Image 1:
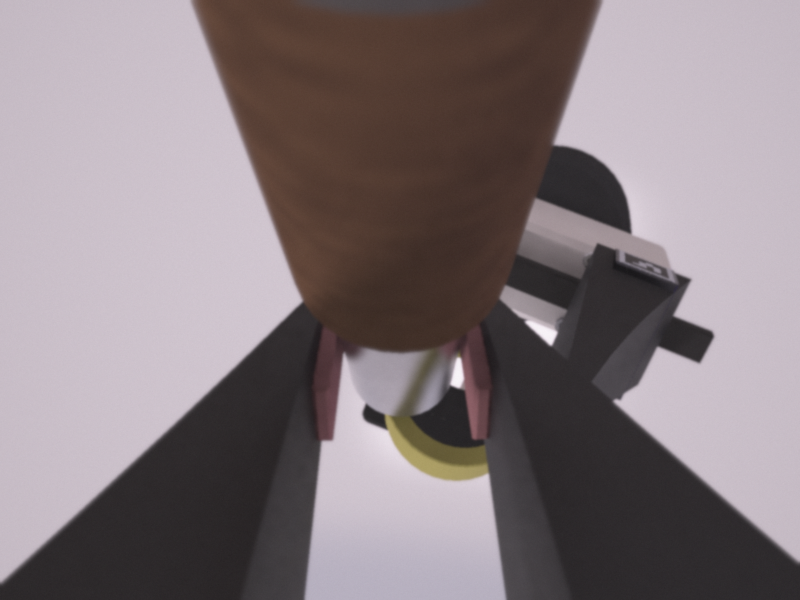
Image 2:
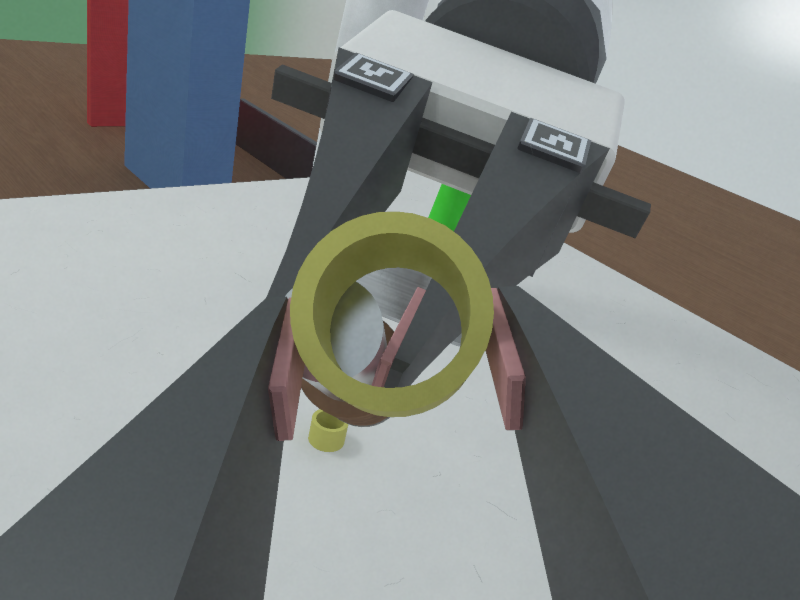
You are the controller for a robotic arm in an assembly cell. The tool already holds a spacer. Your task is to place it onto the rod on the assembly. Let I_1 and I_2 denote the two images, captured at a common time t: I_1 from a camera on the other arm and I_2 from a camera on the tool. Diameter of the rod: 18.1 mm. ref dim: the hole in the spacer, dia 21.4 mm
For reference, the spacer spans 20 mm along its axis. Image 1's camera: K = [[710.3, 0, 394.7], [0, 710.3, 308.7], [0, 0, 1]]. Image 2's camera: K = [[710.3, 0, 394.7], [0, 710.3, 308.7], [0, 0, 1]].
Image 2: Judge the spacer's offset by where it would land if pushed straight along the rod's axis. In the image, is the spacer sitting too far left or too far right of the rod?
Right
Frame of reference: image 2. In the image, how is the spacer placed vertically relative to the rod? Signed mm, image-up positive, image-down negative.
-0.8 mm
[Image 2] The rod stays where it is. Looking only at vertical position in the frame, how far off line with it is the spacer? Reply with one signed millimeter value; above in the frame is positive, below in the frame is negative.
-0.8 mm
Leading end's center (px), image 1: (463, 385)
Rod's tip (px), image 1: (401, 365)
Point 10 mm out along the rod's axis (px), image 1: (401, 380)
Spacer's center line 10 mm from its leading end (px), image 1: (458, 398)
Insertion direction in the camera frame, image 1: [-0.01, -0.36, -0.93]
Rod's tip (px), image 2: (328, 327)
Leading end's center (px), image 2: (395, 331)
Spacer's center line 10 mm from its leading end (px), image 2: (393, 321)
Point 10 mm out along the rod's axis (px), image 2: (321, 316)
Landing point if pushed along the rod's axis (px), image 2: (395, 332)
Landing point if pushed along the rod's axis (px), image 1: (463, 384)
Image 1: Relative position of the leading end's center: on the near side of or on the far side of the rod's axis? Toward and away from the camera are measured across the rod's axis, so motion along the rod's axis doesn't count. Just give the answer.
Near side
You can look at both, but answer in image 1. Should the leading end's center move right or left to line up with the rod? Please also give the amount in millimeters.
11.0 mm left
